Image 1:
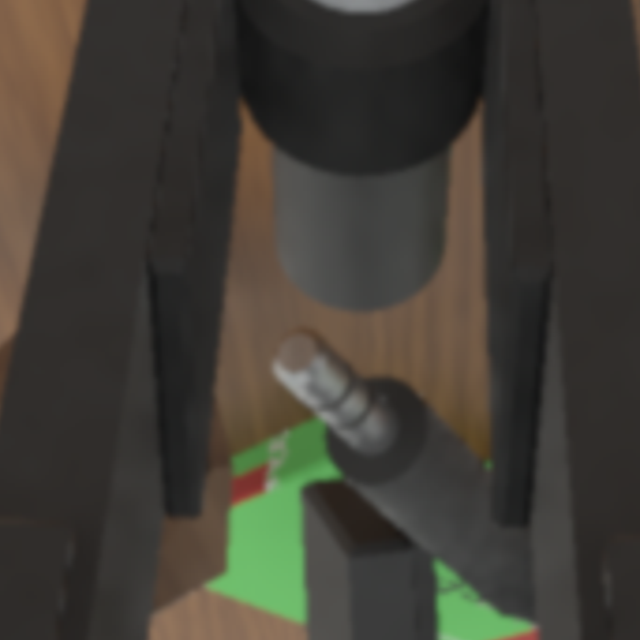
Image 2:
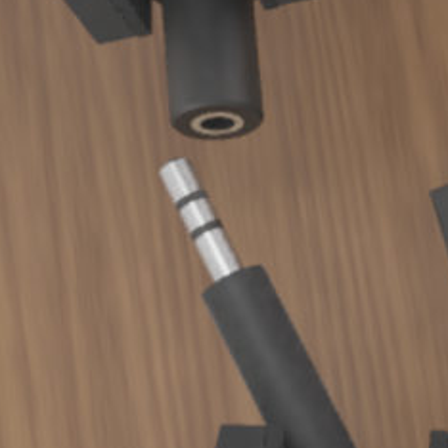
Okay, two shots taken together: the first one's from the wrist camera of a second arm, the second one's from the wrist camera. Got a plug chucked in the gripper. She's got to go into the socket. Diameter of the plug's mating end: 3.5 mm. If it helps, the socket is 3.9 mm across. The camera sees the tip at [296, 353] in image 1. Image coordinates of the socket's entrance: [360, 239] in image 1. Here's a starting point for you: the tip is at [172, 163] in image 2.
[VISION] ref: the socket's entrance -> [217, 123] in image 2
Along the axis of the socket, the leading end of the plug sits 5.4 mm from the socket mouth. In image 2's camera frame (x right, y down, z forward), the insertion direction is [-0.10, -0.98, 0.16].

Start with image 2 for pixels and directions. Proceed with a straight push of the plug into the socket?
Not yet. Swing the plug's back end 21.7° left, pivoting on its tip. Shift the plug 5.0 mm right and 3.0 mm farther from the camera. Then push it straight in.
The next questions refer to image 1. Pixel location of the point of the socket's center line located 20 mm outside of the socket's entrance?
[359, 404]
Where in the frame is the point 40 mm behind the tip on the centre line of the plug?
[493, 543]
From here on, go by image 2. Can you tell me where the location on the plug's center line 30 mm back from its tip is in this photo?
[302, 419]
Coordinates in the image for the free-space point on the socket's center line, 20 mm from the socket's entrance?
[232, 302]
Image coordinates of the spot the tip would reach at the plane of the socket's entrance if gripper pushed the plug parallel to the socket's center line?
[169, 114]
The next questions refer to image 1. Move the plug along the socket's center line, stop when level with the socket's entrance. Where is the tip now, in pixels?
[294, 305]
